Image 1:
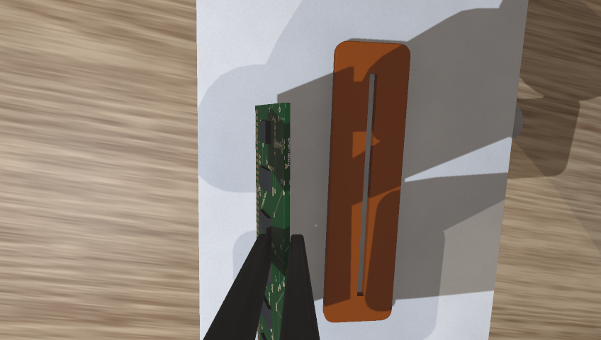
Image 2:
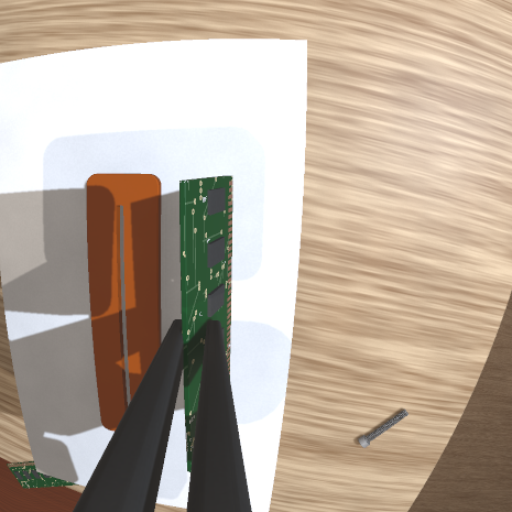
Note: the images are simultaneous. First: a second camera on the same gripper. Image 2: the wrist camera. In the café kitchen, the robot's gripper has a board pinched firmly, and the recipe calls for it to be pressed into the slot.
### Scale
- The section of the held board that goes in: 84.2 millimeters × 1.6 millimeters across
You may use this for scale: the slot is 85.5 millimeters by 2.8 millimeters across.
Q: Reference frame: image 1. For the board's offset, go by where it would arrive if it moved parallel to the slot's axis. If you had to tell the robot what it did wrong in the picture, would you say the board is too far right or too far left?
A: I'd say it's too far left.

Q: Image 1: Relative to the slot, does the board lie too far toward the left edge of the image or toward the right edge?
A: It lies too far toward the left edge.

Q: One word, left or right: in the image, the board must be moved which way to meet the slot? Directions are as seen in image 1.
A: right

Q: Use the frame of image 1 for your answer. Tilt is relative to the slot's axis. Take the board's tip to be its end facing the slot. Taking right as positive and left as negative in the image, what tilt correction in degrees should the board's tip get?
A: 11°

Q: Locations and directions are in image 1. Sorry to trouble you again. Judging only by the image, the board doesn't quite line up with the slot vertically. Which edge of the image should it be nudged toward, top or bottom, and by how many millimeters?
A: Top, 11 mm

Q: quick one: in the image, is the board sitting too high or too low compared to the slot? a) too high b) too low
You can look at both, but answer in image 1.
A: b
